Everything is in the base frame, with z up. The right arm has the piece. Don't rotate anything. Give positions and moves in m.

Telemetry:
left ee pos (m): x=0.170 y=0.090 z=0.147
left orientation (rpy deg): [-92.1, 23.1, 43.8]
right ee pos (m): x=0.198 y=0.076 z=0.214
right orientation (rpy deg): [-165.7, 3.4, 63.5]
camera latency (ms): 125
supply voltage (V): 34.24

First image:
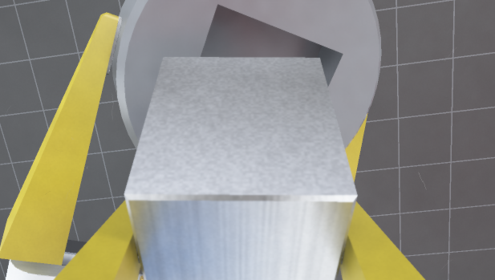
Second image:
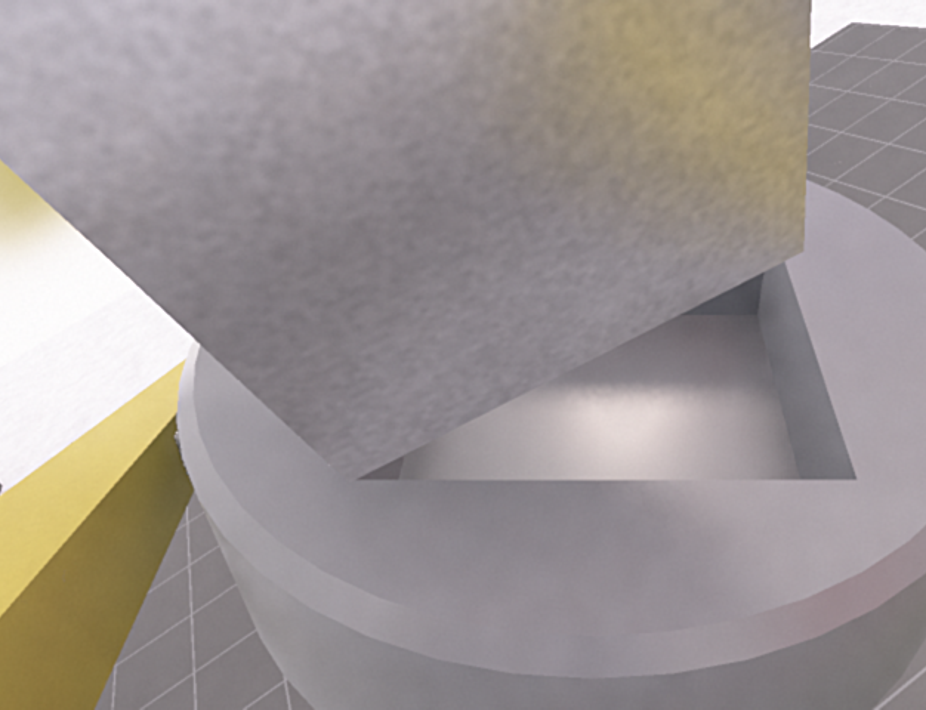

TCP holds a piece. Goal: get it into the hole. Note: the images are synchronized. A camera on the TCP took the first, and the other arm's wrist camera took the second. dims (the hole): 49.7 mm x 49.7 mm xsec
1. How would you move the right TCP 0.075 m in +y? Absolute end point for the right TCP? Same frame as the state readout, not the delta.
x=0.198 y=0.151 z=0.214

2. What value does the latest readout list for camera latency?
125 ms
